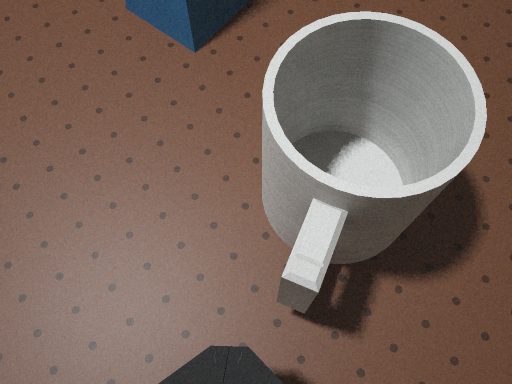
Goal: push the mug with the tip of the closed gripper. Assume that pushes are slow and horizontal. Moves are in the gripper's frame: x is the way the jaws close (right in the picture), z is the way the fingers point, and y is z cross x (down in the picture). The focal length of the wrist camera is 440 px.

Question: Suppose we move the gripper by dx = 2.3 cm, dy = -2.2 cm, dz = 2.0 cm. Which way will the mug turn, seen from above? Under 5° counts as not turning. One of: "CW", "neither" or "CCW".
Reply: neither

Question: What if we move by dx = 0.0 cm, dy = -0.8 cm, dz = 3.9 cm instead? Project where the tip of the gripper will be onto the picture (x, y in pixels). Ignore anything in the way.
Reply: [237, 271]

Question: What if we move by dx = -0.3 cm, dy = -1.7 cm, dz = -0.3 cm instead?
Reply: [217, 314]

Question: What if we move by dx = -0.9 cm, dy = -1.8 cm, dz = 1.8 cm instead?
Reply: [208, 276]

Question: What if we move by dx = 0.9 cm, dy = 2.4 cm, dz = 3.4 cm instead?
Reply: [258, 346]
